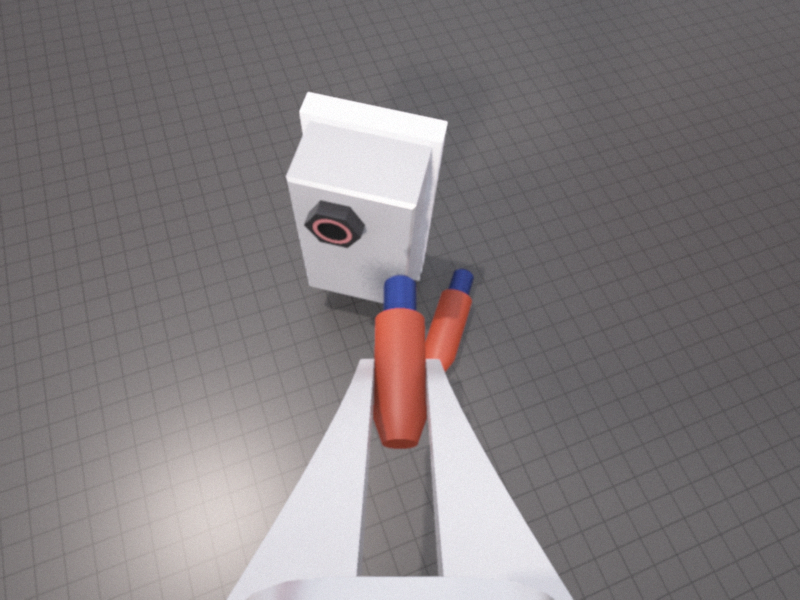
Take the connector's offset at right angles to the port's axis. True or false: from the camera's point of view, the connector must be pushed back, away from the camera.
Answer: True
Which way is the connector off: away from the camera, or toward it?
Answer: toward
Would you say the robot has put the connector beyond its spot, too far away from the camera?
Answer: No
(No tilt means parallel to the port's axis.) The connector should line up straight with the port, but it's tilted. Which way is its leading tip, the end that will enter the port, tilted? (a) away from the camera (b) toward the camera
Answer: a
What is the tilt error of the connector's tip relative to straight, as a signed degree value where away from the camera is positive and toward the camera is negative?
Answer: +6°
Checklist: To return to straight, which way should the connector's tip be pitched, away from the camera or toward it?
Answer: The tip should be pitched 6° toward the camera.
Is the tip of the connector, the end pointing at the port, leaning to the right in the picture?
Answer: No
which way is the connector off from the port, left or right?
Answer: right
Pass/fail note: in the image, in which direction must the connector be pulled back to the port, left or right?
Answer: Left
